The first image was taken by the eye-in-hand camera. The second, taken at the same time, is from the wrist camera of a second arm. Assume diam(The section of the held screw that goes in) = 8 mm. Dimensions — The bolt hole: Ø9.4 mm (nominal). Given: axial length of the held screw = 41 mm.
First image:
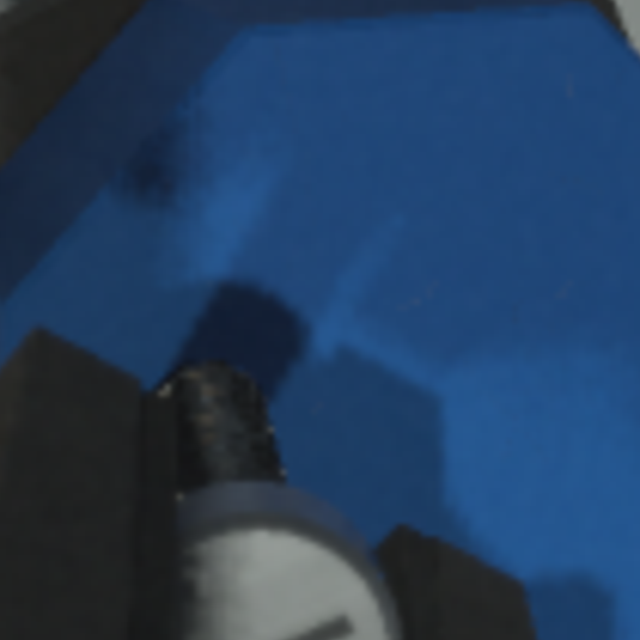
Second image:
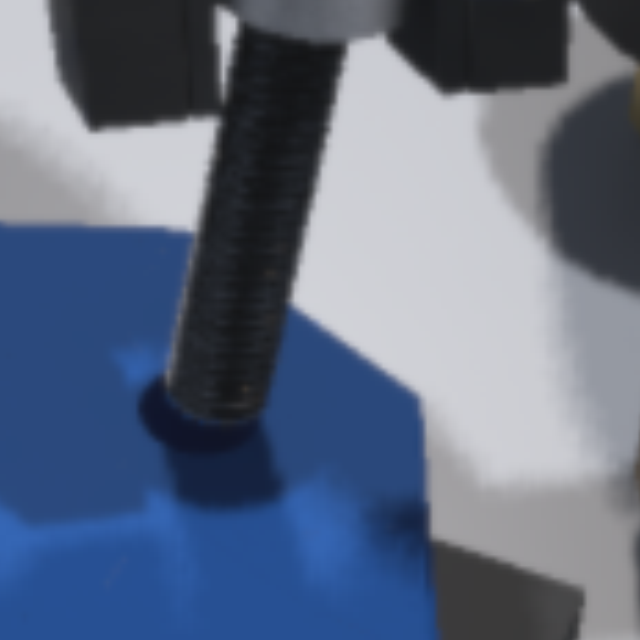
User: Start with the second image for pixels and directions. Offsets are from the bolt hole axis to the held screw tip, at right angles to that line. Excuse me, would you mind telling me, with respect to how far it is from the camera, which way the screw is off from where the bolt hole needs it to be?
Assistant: Too near the camera

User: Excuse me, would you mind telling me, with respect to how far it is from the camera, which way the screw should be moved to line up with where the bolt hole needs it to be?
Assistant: Farther from the camera

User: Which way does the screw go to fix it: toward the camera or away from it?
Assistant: Away from the camera, 0.9 mm.

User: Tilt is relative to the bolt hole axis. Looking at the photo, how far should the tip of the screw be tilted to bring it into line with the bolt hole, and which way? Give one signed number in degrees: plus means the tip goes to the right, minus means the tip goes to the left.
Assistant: 7°

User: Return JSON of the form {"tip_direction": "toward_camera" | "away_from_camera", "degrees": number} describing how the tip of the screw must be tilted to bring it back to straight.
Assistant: {"tip_direction": "away_from_camera", "degrees": 8}

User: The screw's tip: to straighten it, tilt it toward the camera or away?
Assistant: Away, by 8°.

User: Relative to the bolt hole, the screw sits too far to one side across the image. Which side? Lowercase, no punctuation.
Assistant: right

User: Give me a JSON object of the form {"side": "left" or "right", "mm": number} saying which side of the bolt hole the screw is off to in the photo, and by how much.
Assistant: {"side": "right", "mm": 1.0}
